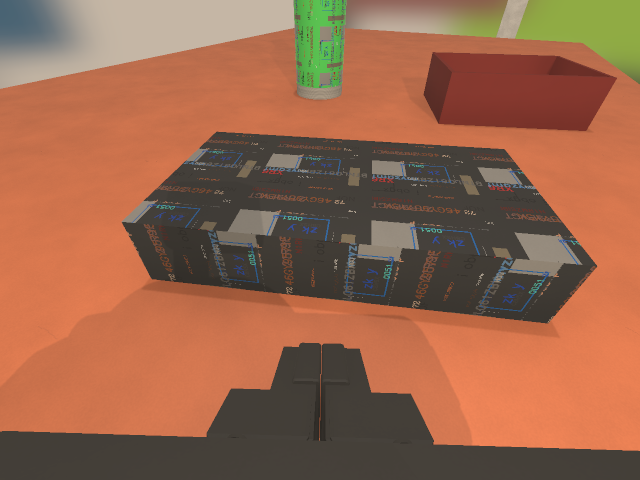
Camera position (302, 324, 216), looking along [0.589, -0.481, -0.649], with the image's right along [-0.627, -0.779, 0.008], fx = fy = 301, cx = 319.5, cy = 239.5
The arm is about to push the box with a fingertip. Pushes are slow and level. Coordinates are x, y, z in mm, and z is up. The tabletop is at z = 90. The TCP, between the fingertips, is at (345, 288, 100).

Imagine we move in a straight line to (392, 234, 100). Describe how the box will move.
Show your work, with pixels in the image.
The push goes from (321, 372) to (342, 250).
In the image, it goes mostly up.
The center of mass is at (347, 207). Projected to the push's height, it's at (345, 220).
The push's line passes through the center of mass.
Pushing up, through the center of mass, slides it with almost no turn.
Answer: It slides along with almost no turn.
